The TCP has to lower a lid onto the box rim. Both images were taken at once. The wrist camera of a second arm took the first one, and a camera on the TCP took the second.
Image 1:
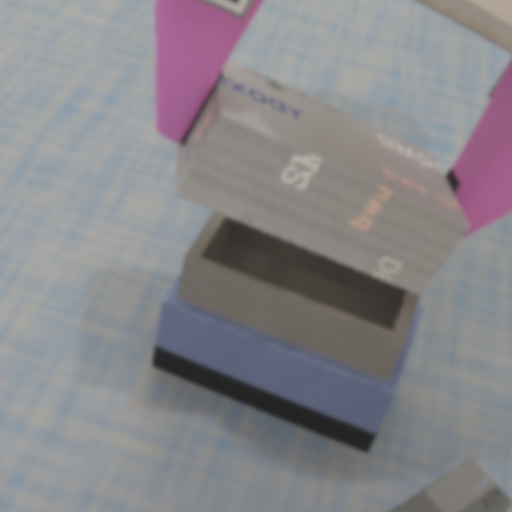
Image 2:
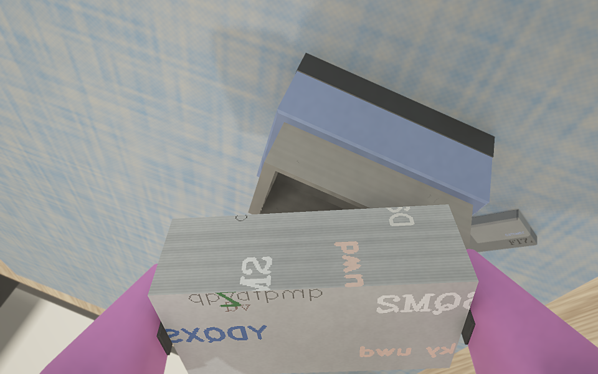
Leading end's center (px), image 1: (295, 209)
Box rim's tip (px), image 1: (310, 263)
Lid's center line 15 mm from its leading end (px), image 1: (329, 156)
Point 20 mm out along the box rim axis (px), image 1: (329, 198)
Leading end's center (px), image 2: (312, 258)
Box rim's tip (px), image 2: (348, 230)
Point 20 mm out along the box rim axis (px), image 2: (327, 299)
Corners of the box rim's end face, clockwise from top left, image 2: (264, 161), (468, 250), (417, 285), (247, 212)
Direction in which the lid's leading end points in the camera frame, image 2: [0.00, -0.65, 0.76]
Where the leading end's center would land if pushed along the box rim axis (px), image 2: (326, 217)
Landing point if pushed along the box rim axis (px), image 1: (285, 248)
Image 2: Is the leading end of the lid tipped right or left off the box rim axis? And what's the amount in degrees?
Left, 16°
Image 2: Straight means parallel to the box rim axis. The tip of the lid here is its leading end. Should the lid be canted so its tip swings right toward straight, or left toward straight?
Right
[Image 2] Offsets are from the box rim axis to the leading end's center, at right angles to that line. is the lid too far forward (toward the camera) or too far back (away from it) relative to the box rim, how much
too far forward, 3 mm
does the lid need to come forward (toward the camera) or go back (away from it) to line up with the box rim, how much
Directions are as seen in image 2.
back, 3 mm
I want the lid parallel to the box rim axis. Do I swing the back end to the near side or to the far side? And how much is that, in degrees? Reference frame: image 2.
Far side, 14°
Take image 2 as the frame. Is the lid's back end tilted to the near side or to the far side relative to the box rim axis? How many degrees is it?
Near side, 14°
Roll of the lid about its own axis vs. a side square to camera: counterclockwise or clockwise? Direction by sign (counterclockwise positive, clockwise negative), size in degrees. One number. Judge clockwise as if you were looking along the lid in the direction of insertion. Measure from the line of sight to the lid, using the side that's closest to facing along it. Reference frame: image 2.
2
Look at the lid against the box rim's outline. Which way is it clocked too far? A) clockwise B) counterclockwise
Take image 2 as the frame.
B
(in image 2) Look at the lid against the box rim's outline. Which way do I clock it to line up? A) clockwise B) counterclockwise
A
